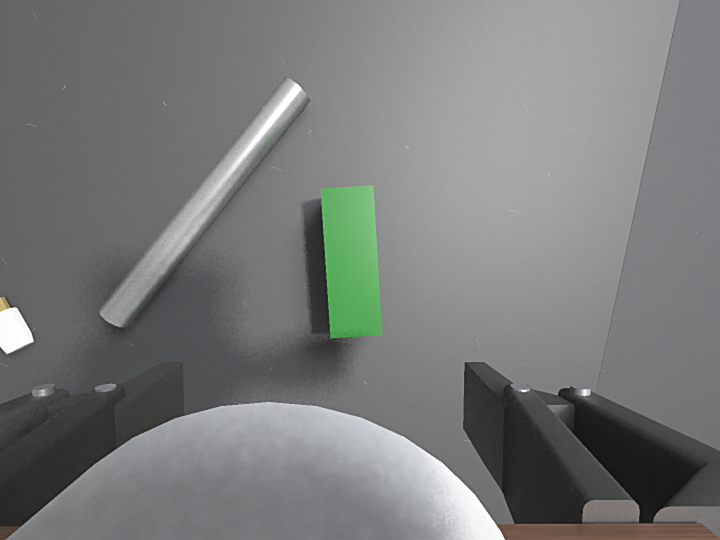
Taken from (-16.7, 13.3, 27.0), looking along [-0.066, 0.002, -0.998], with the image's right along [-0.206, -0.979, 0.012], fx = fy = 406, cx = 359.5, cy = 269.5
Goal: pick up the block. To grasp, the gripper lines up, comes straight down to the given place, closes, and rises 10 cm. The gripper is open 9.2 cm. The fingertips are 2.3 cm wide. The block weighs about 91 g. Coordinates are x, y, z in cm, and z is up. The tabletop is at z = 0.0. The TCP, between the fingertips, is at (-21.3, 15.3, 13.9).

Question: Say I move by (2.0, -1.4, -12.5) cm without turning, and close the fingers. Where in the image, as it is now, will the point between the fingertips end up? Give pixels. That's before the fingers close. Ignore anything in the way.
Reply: (354, 287)

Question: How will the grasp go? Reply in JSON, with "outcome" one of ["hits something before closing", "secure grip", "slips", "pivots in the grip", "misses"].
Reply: {"outcome": "secure grip"}

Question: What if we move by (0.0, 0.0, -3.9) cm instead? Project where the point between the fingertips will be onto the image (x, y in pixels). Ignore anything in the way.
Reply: (331, 361)

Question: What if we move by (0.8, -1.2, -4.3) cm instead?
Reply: (354, 336)

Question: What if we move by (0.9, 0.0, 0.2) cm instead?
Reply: (318, 372)

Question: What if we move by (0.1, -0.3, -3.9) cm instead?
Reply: (336, 358)
